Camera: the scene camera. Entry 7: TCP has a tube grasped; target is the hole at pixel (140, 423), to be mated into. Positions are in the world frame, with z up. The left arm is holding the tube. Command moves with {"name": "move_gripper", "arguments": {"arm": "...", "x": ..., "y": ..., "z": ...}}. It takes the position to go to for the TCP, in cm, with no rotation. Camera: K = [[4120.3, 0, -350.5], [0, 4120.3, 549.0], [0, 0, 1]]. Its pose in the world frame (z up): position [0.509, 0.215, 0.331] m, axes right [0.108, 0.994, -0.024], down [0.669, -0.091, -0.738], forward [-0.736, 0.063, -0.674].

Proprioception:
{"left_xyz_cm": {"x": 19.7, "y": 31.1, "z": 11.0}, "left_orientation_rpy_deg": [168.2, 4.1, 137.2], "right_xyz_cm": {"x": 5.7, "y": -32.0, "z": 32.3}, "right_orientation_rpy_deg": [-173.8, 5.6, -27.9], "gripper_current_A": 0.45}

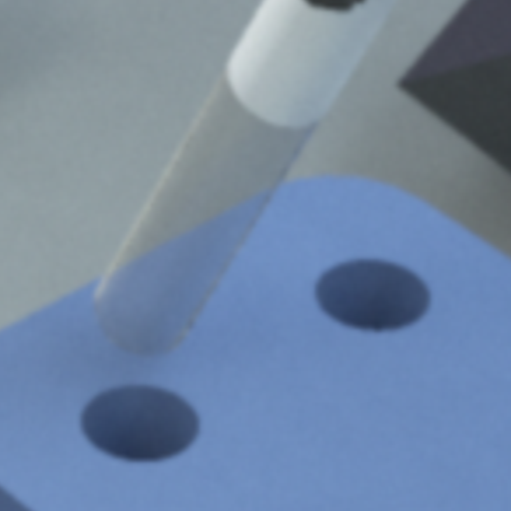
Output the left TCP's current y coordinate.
31.1

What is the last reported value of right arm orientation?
[-173.8, 5.6, -27.9]

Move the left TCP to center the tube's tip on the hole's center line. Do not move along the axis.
{"name": "move_gripper", "arguments": {"arm": "left", "x": 20.9, "y": 30.9, "z": 11.0}}
